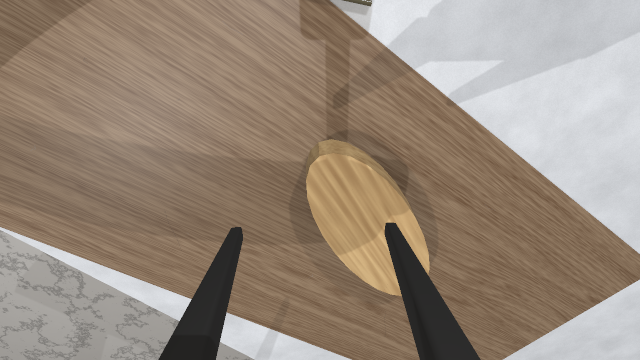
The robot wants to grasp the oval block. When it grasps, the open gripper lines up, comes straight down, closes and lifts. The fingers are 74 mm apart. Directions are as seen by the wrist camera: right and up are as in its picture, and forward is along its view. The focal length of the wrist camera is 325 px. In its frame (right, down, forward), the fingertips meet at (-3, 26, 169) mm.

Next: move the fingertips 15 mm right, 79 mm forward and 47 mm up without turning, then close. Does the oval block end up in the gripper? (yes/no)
no

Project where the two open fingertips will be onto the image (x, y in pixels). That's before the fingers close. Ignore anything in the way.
(287, 153) and (384, 151)
